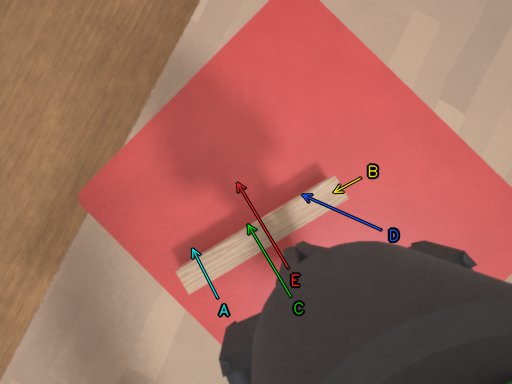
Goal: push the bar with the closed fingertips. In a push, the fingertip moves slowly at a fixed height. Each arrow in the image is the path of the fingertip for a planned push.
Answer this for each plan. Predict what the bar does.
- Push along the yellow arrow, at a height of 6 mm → It slides along with almost no turn.
